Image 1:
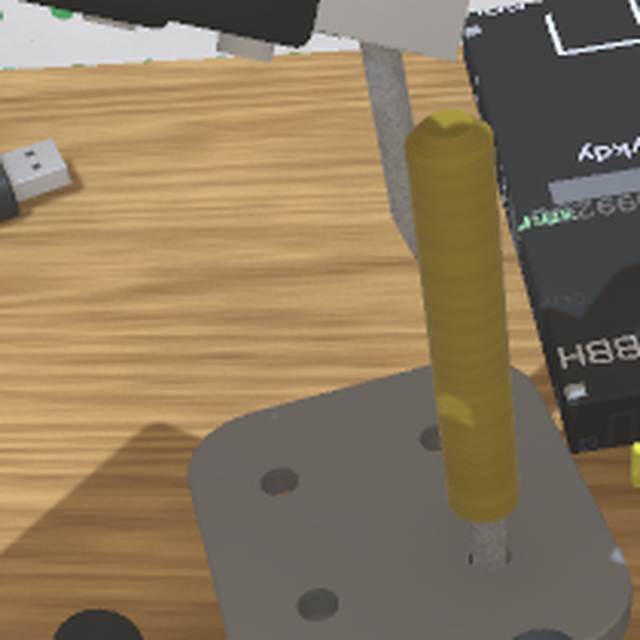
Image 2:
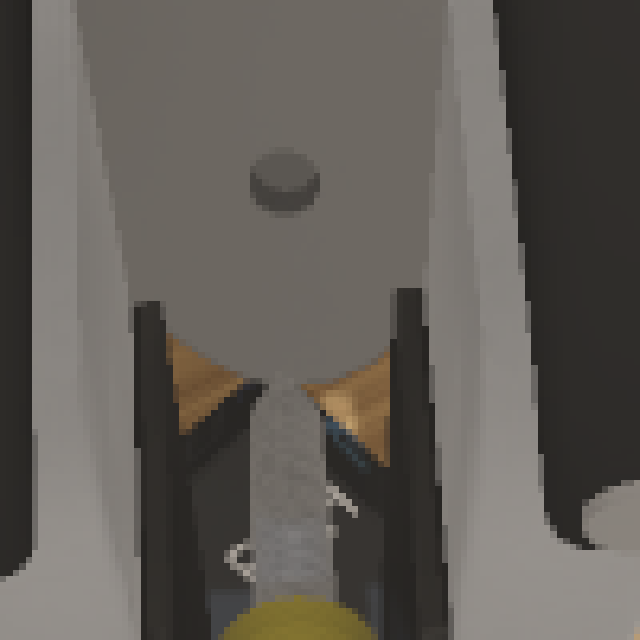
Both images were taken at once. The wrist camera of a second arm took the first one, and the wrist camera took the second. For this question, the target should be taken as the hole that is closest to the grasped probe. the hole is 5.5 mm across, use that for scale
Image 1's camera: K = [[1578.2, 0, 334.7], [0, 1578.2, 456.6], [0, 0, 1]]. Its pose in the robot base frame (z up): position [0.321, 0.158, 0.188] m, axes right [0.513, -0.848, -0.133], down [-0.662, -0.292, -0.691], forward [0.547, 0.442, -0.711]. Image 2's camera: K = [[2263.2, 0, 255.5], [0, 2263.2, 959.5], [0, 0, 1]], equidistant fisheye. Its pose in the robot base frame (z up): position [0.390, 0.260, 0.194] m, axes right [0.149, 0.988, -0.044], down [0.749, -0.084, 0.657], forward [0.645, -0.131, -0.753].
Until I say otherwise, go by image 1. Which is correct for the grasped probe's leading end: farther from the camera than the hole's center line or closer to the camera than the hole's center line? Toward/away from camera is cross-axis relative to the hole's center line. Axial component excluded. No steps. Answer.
farther

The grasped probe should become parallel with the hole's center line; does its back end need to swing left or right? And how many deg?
right, 2 deg

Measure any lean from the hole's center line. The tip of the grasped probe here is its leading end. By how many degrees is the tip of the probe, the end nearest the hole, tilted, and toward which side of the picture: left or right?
2° to the right
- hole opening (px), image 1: [438, 438]
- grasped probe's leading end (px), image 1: [417, 257]
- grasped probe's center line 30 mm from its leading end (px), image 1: [380, 49]
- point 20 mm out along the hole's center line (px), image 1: [425, 333]
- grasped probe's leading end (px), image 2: [282, 374]
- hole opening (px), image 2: [284, 182]
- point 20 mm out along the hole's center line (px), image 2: [274, 286]
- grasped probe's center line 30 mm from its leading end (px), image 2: [295, 620]
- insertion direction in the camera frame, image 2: [0.04, -0.66, 0.75]
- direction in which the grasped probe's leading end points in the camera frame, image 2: [-0.01, -0.66, 0.75]
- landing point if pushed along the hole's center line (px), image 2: [296, 197]
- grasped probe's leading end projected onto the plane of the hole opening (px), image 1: [438, 430]
